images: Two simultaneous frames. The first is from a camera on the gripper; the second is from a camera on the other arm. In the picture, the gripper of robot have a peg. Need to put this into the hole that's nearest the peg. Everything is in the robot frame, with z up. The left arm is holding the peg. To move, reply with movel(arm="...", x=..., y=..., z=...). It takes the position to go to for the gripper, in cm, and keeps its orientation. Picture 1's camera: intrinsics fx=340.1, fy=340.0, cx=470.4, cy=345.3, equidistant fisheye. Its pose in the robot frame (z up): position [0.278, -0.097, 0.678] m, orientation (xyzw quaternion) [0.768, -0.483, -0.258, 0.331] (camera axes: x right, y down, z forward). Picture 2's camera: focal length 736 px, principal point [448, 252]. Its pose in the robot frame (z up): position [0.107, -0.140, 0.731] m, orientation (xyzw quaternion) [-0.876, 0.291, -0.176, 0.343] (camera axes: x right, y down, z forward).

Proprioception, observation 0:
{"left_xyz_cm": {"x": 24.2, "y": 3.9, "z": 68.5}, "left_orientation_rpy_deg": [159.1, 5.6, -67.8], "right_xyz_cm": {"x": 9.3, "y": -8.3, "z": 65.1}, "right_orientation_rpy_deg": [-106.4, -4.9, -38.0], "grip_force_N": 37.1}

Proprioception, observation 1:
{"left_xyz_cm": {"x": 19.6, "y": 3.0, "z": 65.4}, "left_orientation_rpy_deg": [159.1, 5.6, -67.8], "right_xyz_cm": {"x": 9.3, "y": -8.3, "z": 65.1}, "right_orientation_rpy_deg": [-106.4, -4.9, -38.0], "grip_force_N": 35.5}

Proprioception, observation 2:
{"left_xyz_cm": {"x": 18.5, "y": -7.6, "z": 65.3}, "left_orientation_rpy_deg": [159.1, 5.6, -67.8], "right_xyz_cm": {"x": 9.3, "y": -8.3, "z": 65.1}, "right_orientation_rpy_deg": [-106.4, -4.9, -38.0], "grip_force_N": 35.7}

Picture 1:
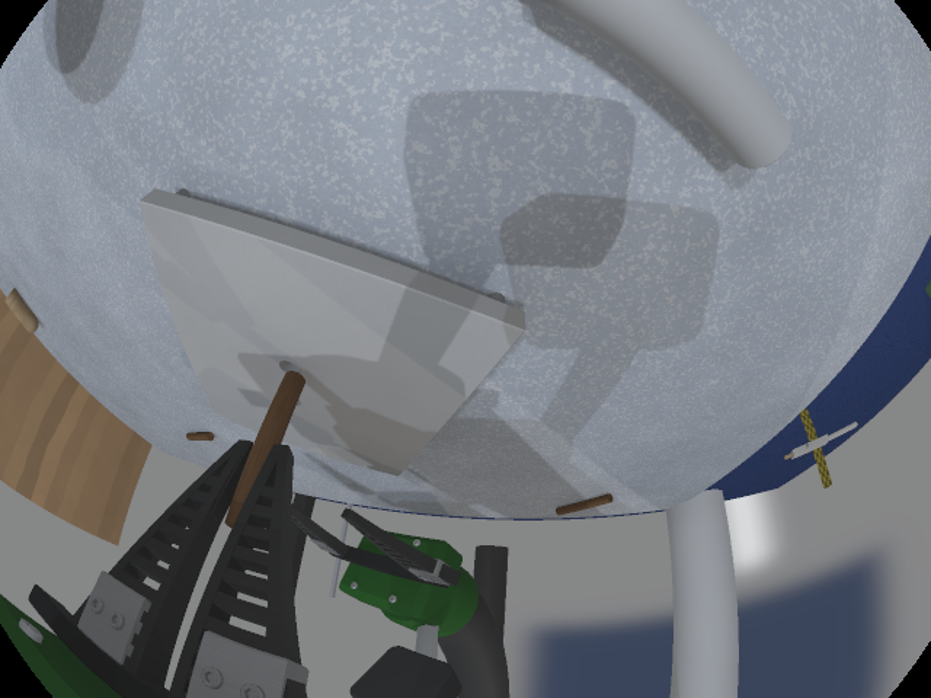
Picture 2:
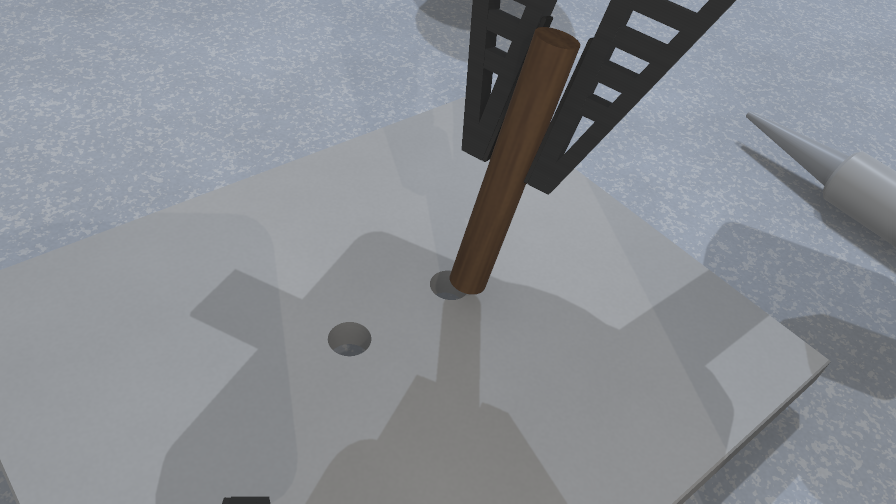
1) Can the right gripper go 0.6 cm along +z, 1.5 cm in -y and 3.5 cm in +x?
movel(arm="right", x=12.8, y=-9.8, z=65.7)
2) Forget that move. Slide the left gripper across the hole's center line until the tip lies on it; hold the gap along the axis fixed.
movel(arm="left", x=18.4, y=-7.2, z=65.3)
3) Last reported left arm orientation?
[159.1, 5.6, -67.8]
